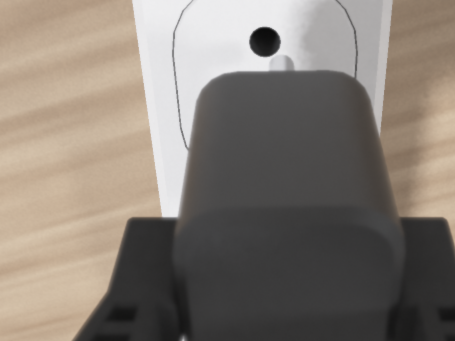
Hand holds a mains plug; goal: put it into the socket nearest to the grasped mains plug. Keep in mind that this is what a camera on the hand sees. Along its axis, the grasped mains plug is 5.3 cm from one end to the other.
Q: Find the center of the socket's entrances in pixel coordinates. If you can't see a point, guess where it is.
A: [266, 92]
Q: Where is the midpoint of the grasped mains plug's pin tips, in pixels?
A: [281, 116]
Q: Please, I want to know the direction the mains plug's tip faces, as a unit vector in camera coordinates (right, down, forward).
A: [-0.02, -0.65, 0.76]
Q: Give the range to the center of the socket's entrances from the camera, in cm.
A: 13.7 cm
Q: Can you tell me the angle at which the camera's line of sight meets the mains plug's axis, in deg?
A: 28°
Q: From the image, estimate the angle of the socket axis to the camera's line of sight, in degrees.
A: 26°
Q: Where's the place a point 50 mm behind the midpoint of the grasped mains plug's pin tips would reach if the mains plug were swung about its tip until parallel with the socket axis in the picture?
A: [289, 311]
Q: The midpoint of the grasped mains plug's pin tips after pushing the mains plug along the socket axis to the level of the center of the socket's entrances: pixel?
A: [280, 95]
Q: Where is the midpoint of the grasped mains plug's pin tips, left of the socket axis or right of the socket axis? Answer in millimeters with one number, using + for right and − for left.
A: 3
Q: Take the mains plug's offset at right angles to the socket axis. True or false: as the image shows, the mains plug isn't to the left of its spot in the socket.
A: True
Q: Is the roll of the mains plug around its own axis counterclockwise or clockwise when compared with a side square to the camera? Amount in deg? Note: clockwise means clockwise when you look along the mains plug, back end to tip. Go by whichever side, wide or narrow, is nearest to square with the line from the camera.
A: clockwise, 2°
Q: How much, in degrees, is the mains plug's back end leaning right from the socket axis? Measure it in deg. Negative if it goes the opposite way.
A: 0
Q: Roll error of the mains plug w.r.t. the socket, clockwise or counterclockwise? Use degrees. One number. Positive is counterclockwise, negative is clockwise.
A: 0
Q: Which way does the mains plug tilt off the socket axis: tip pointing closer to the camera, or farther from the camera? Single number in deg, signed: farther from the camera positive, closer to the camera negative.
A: 0
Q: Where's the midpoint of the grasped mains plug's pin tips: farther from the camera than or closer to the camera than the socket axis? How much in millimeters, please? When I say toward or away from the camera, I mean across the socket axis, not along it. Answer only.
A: farther, 1 mm
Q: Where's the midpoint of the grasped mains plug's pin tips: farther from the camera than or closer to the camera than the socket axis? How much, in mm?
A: farther, 1 mm
